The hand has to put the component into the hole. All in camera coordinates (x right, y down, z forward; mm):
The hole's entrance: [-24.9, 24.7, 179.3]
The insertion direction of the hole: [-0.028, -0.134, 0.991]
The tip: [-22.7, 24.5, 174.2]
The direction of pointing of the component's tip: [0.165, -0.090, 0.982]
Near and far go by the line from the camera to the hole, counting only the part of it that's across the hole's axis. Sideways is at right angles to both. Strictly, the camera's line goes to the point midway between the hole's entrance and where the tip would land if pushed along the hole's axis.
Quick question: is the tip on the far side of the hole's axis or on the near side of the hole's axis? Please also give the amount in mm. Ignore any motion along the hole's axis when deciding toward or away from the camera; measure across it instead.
near side, 2 mm
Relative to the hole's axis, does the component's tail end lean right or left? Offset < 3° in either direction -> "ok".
left
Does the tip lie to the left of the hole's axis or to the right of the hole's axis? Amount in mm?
right, 1 mm
